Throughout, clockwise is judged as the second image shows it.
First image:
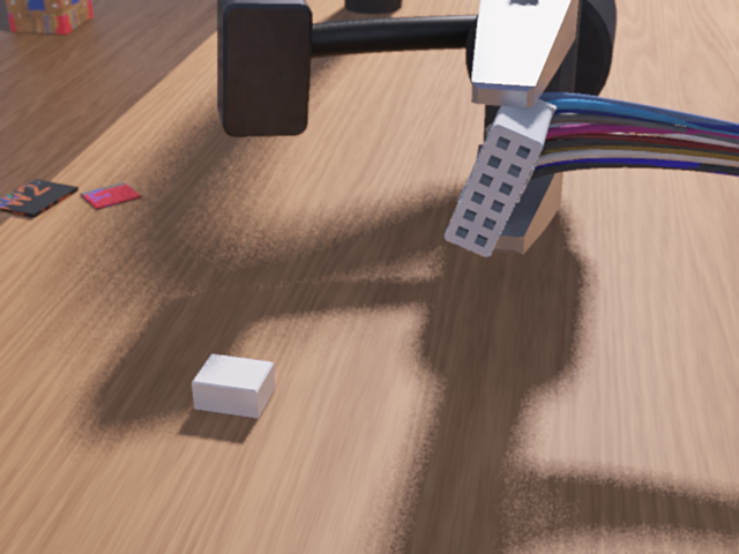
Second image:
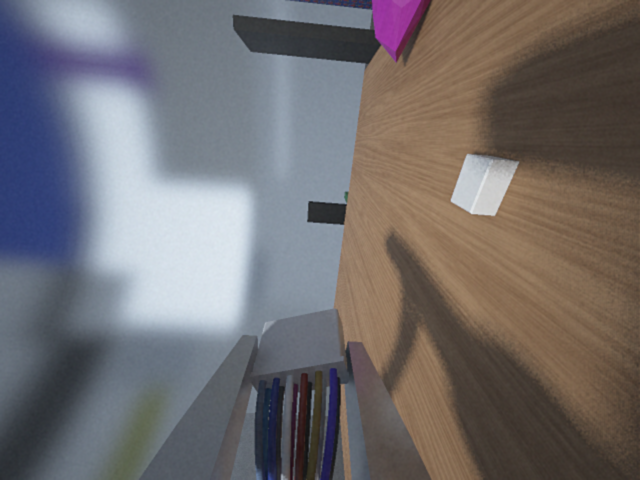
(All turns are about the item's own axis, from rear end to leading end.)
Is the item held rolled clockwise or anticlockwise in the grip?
anticlockwise
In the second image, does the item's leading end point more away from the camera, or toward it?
away
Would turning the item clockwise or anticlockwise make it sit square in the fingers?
clockwise
